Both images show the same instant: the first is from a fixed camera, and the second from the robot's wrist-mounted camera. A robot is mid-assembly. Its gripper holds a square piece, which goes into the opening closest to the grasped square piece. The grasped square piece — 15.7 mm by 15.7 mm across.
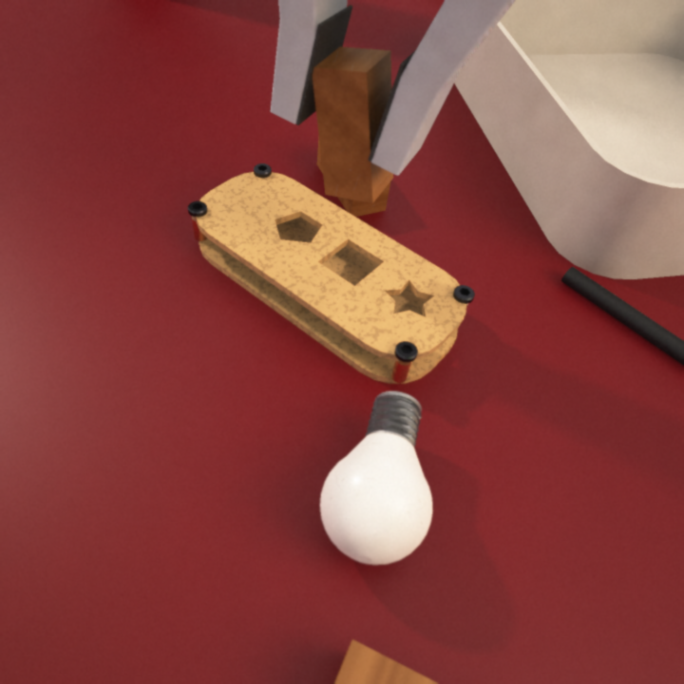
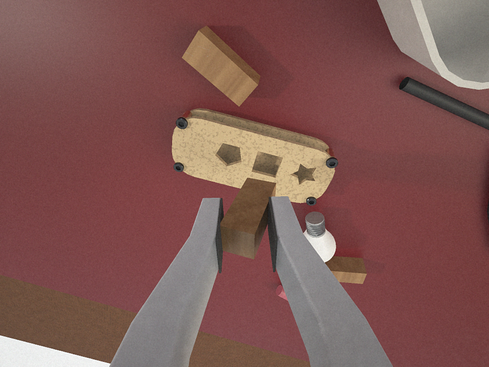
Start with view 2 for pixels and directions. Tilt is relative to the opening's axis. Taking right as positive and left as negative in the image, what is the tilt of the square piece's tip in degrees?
12°
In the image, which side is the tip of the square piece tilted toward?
Right
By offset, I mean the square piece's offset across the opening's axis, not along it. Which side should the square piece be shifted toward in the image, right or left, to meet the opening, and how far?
Right, 1.5 mm
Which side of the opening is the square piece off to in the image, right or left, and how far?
Left, 1.5 mm
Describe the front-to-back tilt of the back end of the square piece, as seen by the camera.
Leaning toward the camera
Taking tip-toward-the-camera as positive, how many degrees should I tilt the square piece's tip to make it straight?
2 degrees
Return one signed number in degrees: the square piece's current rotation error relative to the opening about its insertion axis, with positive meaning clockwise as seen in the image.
-14
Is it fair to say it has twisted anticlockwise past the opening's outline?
Yes
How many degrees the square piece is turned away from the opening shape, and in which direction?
14° counterclockwise
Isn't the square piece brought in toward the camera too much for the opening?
Yes
